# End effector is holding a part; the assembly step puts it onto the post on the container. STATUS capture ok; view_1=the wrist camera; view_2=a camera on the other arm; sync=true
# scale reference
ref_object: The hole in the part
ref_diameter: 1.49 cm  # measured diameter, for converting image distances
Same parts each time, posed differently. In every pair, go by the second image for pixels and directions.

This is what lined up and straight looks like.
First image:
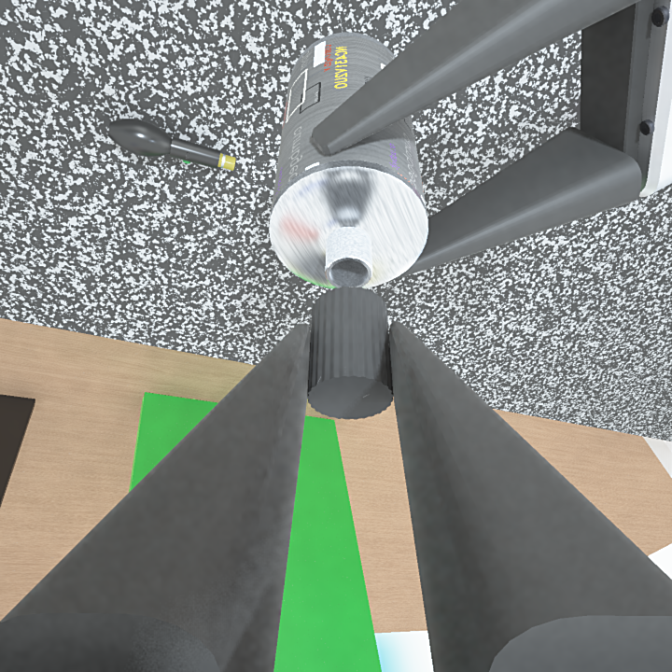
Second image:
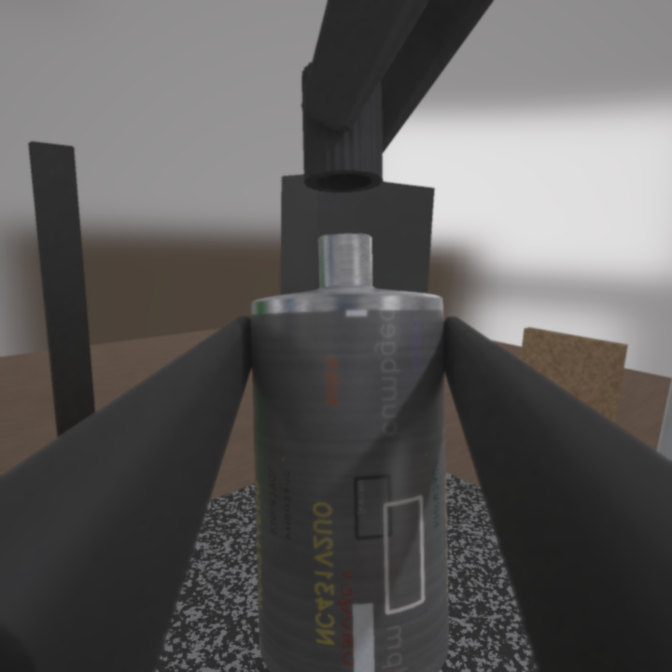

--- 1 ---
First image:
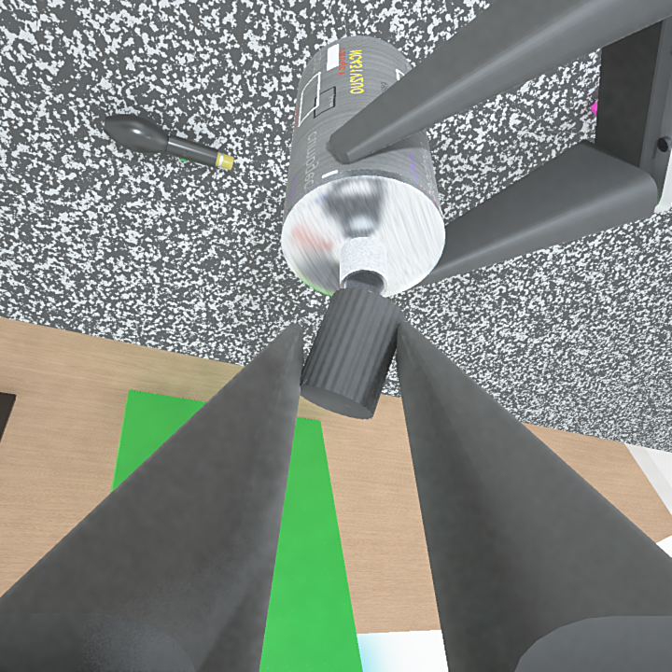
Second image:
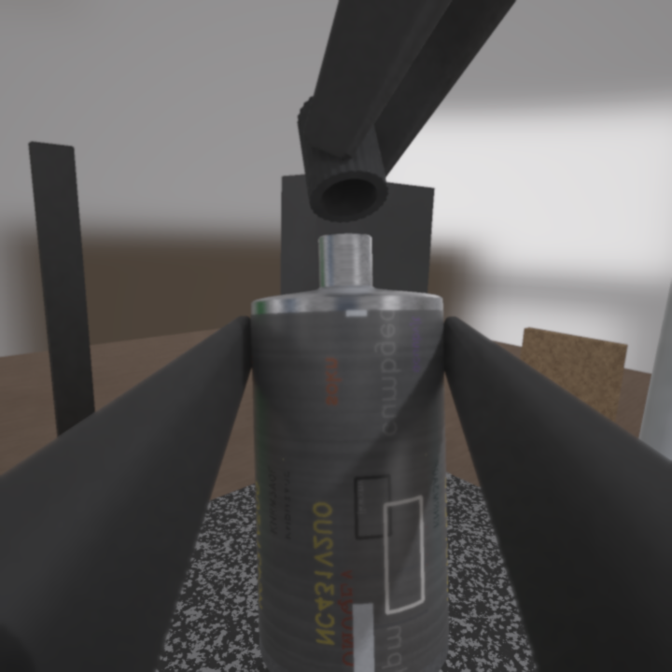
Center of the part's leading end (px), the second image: (349, 198)

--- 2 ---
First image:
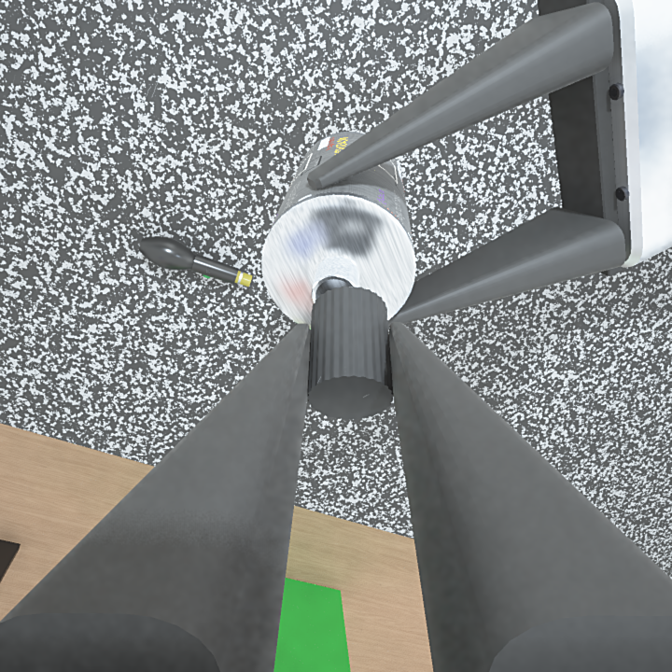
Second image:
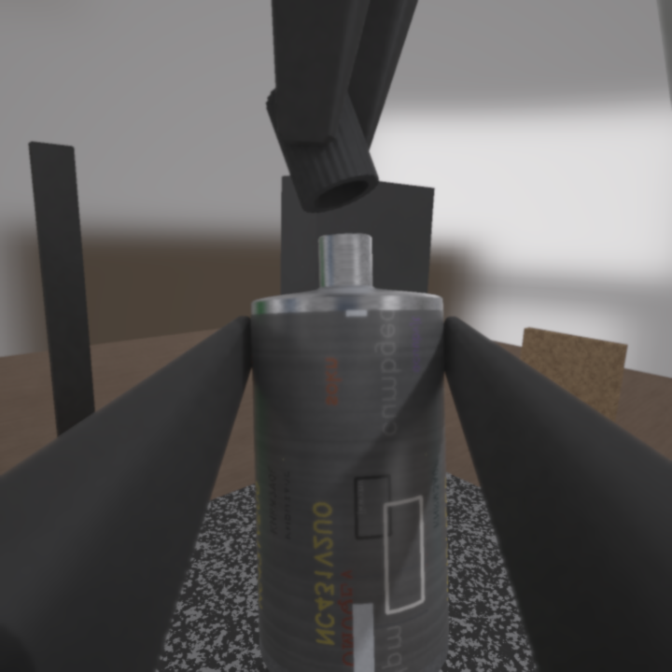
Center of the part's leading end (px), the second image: (340, 194)

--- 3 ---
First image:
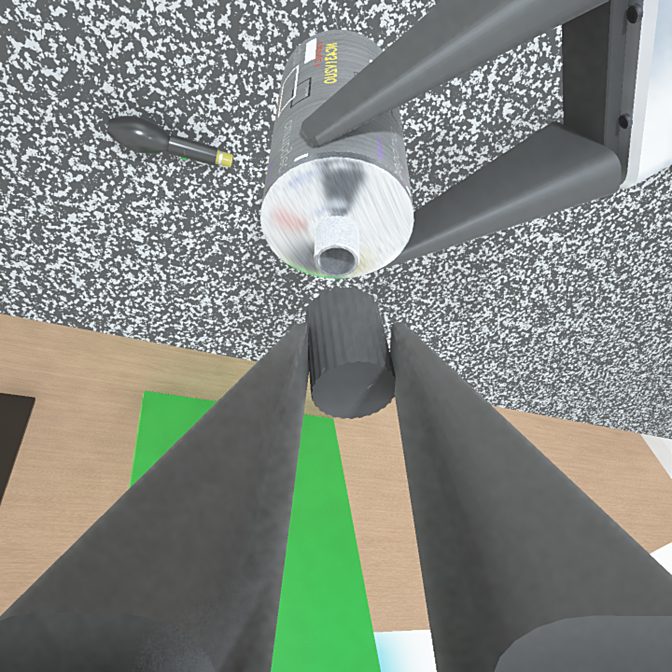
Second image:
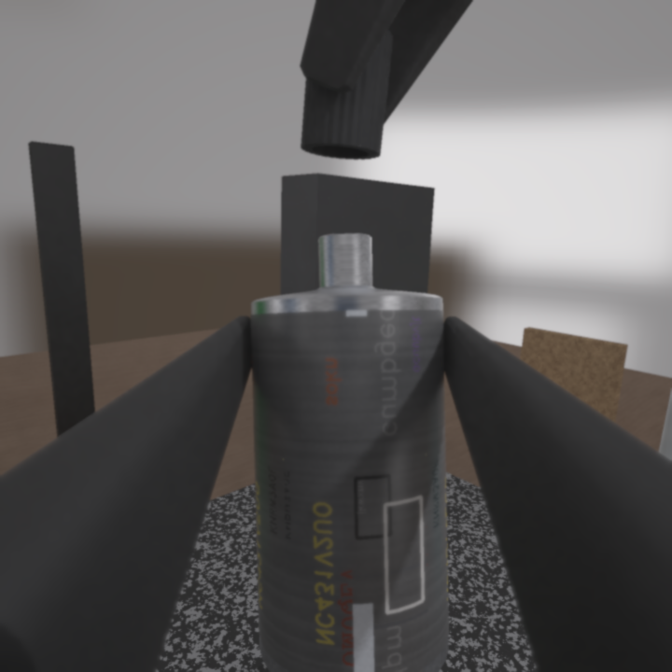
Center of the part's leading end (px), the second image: (340, 152)

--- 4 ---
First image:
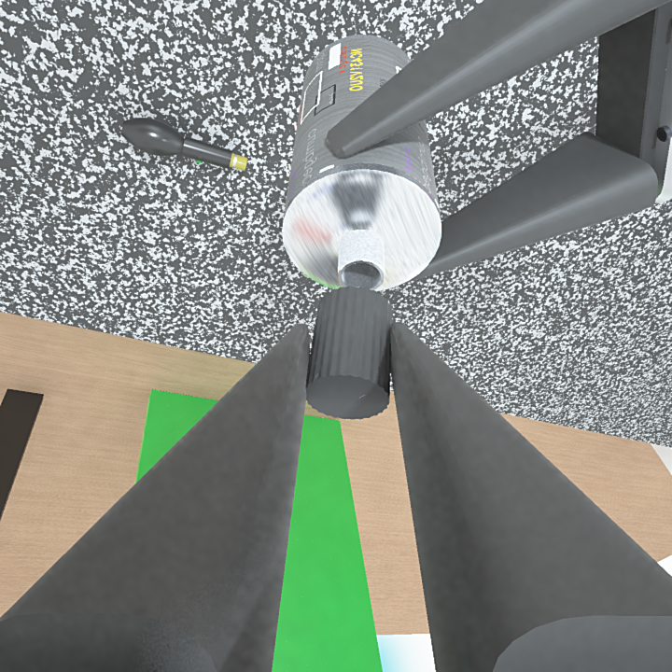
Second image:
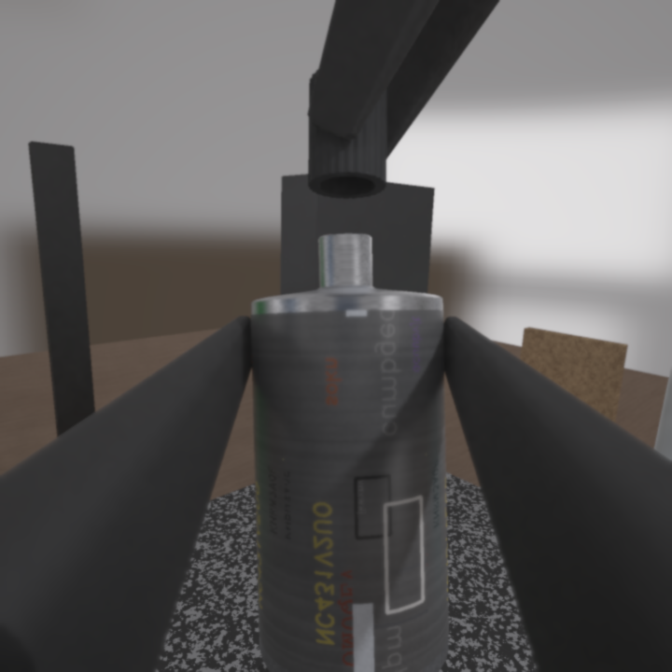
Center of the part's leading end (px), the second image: (347, 186)

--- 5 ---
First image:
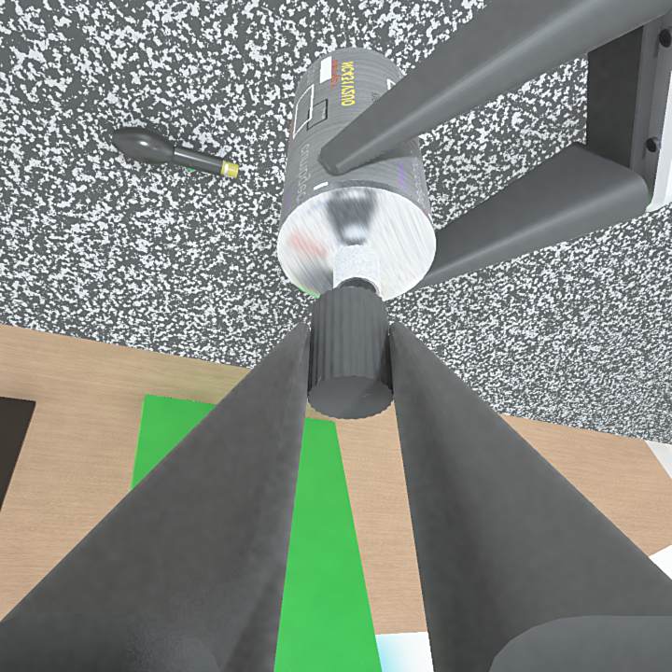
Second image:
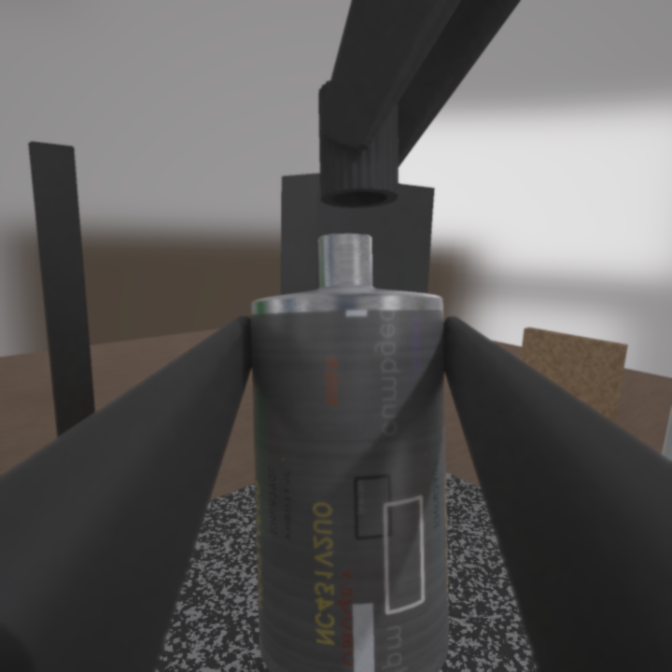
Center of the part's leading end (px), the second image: (359, 198)
